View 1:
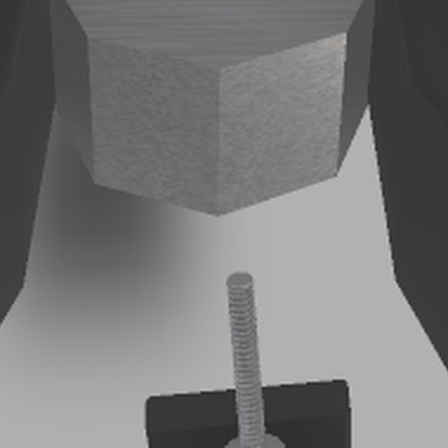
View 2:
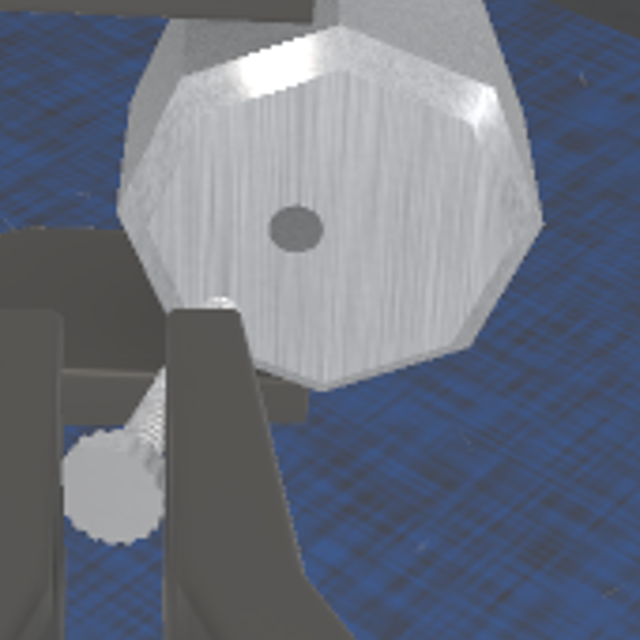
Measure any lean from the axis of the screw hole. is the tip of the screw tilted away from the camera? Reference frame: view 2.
yes
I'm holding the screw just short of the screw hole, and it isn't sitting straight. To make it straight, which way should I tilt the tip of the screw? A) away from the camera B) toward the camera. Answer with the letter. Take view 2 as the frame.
B
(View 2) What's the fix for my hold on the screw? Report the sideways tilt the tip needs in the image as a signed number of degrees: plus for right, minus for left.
-15°
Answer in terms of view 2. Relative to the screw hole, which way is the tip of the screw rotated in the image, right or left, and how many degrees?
Right, 15 degrees
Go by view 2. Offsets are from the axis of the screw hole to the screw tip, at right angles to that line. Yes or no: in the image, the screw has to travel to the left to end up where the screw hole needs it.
No
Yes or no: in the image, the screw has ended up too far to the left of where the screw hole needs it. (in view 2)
Yes
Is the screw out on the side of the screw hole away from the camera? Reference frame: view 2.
No
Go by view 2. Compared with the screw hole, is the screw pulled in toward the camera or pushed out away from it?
Pulled in
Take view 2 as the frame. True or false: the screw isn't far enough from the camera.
True
